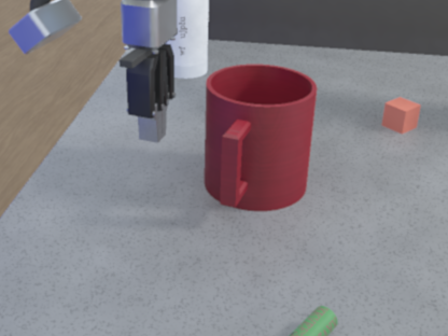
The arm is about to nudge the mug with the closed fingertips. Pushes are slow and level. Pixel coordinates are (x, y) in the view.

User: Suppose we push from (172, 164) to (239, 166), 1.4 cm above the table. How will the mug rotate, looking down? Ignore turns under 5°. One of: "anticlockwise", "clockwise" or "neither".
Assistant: clockwise
